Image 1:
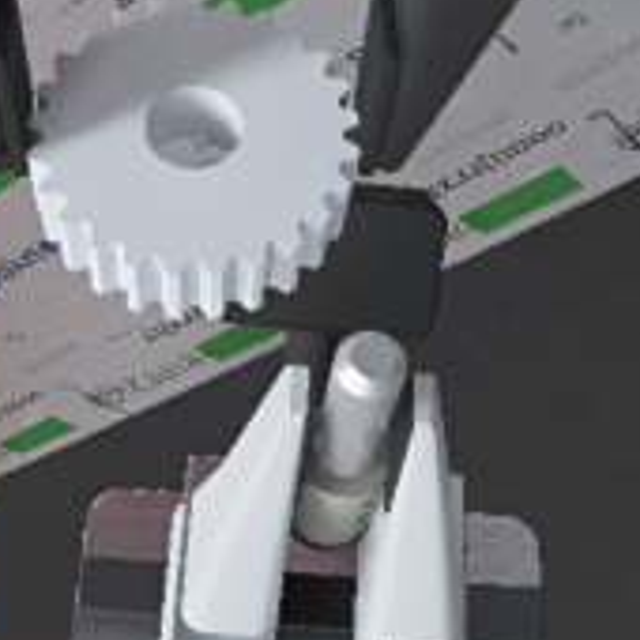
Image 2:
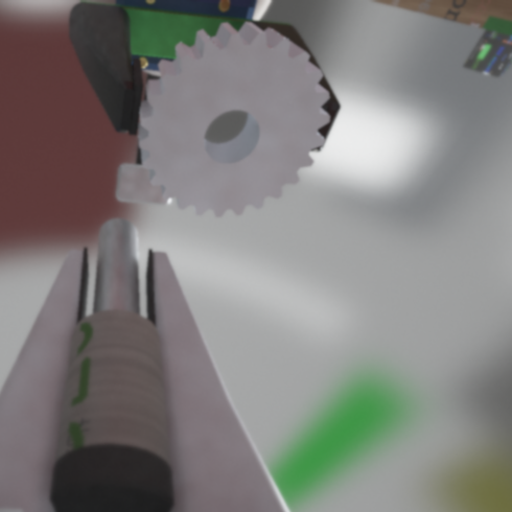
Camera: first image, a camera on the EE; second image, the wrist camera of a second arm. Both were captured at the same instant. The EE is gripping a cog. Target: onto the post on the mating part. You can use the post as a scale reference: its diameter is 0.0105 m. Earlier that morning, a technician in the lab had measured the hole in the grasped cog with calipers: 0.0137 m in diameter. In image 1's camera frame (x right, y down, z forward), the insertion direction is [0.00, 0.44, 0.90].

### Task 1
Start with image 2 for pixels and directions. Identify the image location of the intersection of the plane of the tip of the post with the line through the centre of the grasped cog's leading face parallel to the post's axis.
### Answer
(236, 148)

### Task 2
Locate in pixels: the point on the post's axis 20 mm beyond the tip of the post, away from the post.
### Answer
(119, 195)

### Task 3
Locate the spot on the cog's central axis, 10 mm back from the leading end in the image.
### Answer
(224, 123)

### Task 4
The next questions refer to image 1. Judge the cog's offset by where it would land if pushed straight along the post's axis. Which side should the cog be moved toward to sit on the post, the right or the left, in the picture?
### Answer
right

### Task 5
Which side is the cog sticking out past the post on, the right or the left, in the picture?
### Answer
left

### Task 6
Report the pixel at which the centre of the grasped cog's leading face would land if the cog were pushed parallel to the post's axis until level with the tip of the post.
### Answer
(193, 198)

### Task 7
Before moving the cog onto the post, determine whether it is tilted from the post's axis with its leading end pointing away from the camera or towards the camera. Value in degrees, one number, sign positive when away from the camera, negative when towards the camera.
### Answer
0.0

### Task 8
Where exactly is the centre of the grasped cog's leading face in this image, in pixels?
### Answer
(193, 176)

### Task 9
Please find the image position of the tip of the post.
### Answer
(372, 359)

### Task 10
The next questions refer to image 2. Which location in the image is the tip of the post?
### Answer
(118, 230)

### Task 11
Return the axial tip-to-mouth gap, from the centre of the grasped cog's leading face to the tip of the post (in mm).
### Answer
6.6

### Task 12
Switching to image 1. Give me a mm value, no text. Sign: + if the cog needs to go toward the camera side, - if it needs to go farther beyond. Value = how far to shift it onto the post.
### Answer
22.5

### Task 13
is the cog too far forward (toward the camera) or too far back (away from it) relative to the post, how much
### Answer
too far back, 22.5 mm

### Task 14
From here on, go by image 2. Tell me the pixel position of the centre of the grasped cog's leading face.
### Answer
(231, 138)
